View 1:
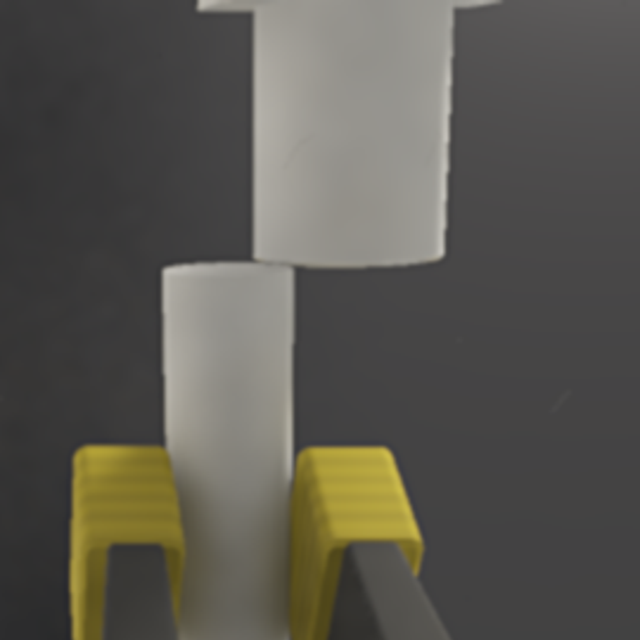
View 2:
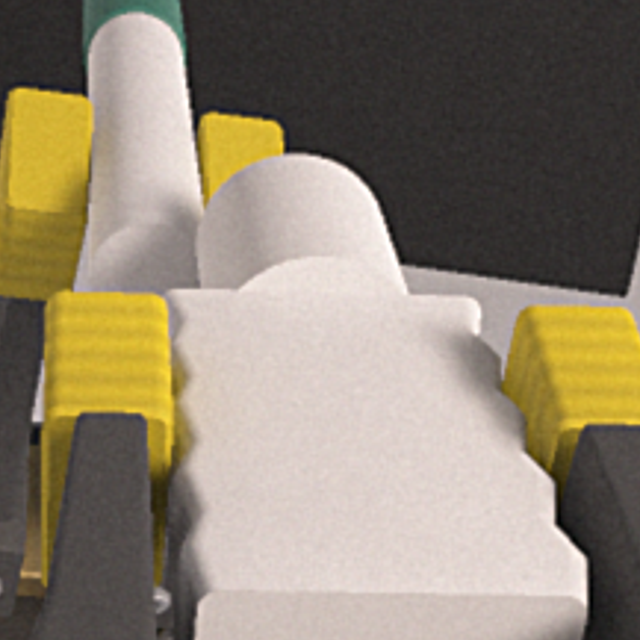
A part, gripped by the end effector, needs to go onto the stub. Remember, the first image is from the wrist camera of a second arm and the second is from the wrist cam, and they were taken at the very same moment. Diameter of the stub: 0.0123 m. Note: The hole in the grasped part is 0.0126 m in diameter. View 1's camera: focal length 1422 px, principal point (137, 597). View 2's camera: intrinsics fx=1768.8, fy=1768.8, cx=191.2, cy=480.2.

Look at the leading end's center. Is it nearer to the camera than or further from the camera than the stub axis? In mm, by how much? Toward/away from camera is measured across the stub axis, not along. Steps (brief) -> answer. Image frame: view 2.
View 2: leading end at (289, 242), stub at (150, 279)
View 1: leading end at (347, 257), stub at (227, 269)
Let g be the gap along the axis, d the offset away from view 2's camera, and s the offset to the right in view 2
s ≈ 14.3 mm
In view 2 it looks -2.7 mm out along the axis: 0.43 g + 0.9 d - 0.08 s = -2.7
In view 1 it looks 0.9 mm out along the axis: 1.0 g - 0.09 d + 0.04 s = 0.9
Solving: g = 0.2 mm, d = -1.8 mm
Answer: nearer, 1.8 mm
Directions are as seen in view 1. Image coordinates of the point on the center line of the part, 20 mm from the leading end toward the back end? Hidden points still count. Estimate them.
(352, 44)
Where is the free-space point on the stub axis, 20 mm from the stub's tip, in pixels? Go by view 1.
(226, 45)
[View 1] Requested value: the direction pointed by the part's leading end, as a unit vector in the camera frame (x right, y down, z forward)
[0.03, 0.95, 0.32]
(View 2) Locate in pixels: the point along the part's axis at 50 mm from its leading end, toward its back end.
(354, 517)
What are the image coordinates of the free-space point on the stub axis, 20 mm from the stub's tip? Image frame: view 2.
(157, 375)
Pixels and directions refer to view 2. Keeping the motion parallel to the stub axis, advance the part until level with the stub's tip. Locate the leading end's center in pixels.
(289, 241)
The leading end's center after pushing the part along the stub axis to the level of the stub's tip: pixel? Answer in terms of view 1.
(347, 259)
